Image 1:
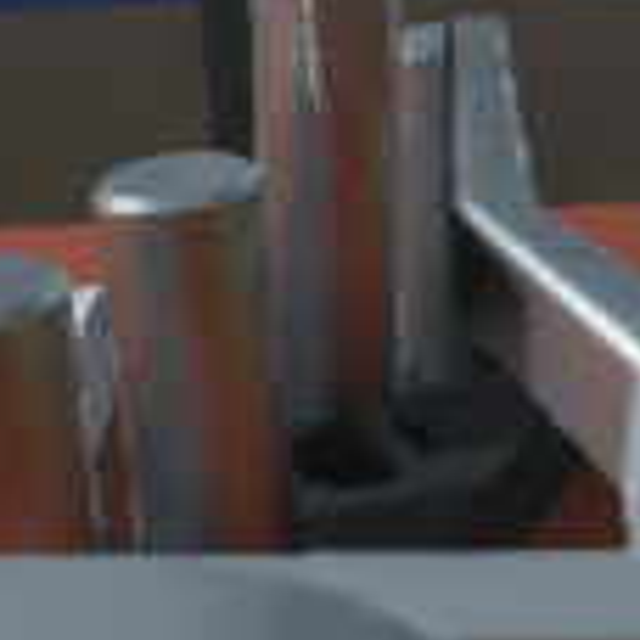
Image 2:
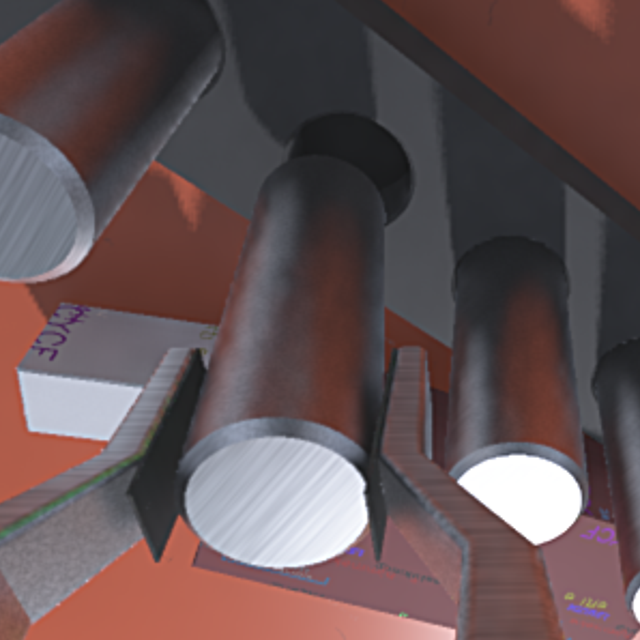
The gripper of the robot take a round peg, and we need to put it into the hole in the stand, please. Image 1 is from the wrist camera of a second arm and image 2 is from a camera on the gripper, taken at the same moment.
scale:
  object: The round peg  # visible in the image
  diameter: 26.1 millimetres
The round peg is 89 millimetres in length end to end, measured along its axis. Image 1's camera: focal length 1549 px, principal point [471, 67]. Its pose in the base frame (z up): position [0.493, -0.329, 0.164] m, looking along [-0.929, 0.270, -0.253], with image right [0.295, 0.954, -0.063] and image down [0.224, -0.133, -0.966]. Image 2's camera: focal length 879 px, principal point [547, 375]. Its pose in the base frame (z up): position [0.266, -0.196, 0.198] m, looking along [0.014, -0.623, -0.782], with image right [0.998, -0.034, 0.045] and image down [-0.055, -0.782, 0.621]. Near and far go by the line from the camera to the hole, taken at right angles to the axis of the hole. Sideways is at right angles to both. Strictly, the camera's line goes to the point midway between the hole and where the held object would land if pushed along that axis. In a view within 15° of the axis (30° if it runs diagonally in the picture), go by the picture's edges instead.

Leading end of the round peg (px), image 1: [333, 393]
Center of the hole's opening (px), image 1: [360, 448]
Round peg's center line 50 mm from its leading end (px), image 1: [328, 152]
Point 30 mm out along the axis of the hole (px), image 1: [347, 303]
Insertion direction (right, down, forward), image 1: [0.06, 0.97, 0.25]
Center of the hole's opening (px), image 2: [349, 174]
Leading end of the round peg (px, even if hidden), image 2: [322, 211]
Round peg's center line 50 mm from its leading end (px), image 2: [303, 340]
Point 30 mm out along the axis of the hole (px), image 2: [328, 244]
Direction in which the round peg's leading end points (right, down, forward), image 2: [-0.15, -0.57, 0.81]
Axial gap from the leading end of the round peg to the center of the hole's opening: 10.1 mm
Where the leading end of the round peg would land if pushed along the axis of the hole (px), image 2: [329, 189]
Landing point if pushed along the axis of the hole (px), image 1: [337, 440]

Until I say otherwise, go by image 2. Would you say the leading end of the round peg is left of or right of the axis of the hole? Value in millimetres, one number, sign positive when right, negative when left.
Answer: -3.0

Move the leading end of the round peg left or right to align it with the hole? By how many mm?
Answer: Right, 3.0 mm

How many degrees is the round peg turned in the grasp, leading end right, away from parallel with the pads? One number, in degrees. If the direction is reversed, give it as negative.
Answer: -8

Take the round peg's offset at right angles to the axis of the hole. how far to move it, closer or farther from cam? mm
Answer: closer, 5.2 mm

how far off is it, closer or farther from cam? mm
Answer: farther, 5.2 mm

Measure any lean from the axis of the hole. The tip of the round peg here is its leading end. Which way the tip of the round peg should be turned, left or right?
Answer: It should be turned to the right.

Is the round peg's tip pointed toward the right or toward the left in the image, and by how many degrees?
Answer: Toward the left, 4°

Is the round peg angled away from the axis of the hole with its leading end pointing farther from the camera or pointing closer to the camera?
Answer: Farther

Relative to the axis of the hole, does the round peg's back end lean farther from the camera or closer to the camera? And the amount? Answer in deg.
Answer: Closer, 5 degrees

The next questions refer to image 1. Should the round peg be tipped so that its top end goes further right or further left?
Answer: left

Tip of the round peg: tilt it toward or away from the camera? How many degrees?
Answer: Toward, 5°
